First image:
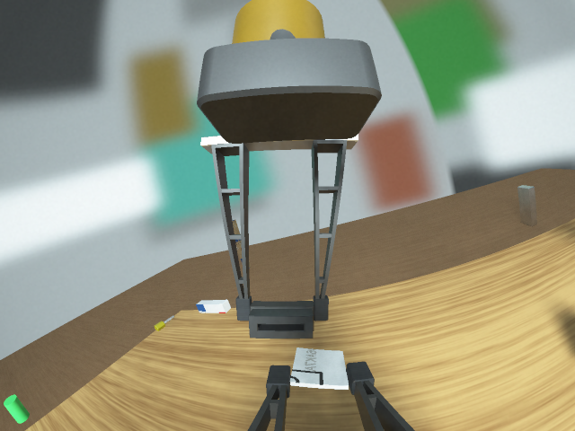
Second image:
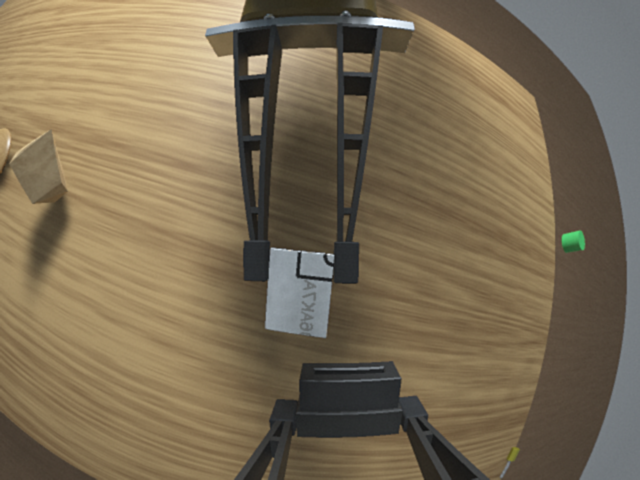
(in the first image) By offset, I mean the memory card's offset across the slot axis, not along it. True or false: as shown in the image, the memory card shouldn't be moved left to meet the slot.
False

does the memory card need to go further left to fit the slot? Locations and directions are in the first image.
yes

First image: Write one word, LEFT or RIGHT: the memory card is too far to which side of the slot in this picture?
RIGHT

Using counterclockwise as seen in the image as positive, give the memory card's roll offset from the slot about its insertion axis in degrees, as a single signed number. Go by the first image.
-6

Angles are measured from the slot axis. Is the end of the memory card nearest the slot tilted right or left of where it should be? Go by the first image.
right

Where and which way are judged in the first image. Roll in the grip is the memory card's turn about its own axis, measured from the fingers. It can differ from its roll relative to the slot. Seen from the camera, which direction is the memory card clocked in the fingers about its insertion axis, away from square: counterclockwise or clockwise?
clockwise

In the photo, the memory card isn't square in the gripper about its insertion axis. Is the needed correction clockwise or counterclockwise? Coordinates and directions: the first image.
Counterclockwise

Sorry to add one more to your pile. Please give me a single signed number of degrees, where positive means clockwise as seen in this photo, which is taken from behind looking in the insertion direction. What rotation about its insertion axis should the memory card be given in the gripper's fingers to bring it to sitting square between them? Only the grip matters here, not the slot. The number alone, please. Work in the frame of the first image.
-6

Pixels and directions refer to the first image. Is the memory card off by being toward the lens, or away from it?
Away from the lens, 10 mm.

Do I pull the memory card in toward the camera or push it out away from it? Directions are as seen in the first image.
Pull it in toward the camera, 10 mm.

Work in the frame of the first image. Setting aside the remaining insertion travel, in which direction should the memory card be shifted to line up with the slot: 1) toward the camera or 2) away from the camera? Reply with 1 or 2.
1
